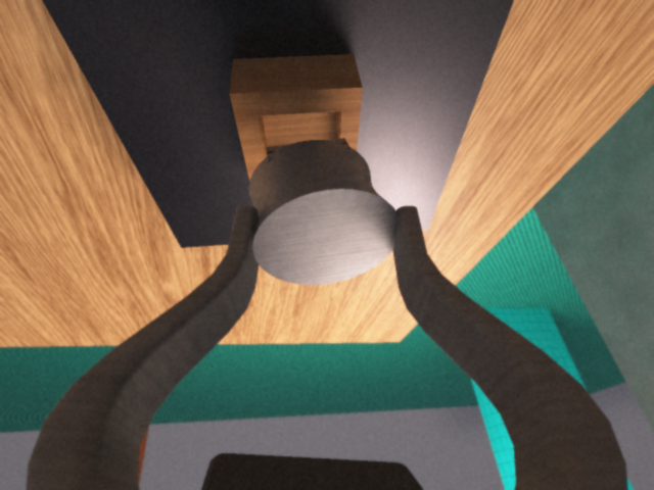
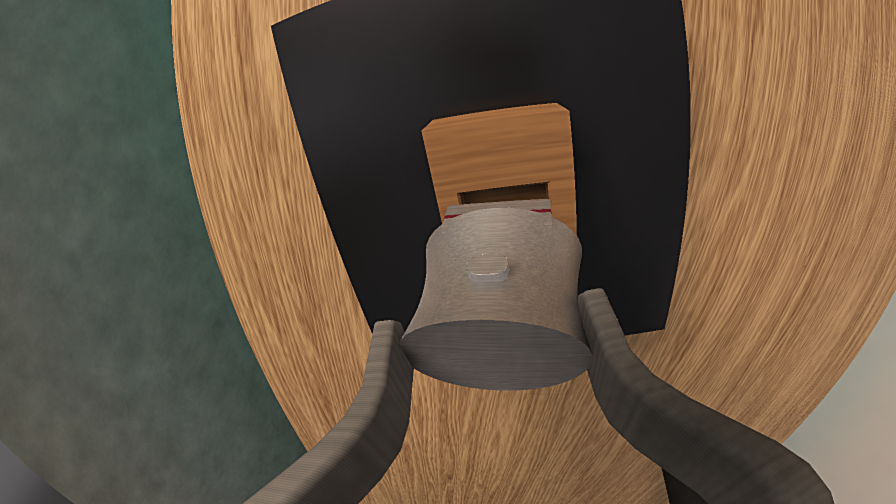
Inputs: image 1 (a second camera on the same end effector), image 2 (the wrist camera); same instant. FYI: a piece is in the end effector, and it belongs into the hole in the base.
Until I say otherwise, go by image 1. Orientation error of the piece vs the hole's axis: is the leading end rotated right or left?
left
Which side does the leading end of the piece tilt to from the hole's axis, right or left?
left
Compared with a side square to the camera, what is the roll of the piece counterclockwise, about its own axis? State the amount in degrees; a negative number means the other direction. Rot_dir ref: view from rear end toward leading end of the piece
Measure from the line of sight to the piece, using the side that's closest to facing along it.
-12
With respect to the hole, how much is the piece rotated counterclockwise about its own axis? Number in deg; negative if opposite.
0
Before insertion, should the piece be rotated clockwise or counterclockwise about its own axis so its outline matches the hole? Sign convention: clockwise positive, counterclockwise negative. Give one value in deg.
0
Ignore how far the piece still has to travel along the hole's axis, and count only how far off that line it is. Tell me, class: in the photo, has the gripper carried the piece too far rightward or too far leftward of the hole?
It has carried it too far rightward.
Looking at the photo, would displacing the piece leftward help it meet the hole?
Yes
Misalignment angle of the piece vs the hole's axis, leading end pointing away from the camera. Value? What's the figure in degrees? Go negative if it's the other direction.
15
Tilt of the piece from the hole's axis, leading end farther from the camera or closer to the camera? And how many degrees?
15° farther
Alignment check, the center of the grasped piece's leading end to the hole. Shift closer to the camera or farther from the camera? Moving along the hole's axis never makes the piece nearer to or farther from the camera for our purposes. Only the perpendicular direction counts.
closer
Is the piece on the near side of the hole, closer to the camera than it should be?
No
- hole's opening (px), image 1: (301, 146)
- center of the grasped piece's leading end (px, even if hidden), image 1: (307, 175)
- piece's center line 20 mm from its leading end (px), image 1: (318, 207)
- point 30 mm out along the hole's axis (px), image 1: (306, 210)
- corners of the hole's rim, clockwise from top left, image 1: (259, 117), (339, 113), (337, 171), (269, 175)
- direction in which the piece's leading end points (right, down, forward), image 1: [-0.19, -0.62, 0.76]
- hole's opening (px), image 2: (508, 229)
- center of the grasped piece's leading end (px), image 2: (504, 237)
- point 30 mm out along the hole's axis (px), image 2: (513, 286)
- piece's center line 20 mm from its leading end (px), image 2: (499, 296)
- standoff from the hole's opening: 11.4 mm
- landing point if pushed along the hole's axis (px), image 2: (503, 219)
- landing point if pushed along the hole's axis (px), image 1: (305, 153)
